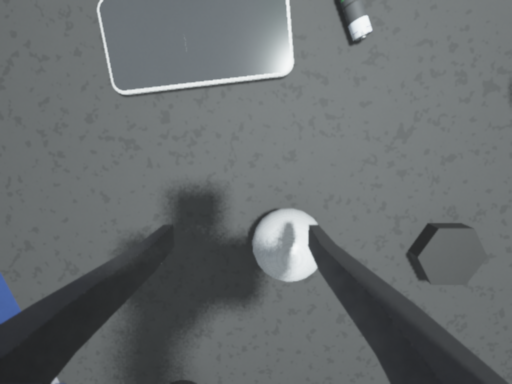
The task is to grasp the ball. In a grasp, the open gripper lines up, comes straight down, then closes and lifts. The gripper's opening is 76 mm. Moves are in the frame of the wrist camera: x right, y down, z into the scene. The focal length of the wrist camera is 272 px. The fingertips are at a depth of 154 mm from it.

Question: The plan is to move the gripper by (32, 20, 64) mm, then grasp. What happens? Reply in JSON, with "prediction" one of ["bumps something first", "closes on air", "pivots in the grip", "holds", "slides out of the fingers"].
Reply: {"prediction": "holds"}

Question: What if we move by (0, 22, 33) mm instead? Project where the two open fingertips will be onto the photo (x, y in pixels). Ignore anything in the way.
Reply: (188, 260) and (298, 260)

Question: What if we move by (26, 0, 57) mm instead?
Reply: (229, 223) and (327, 223)
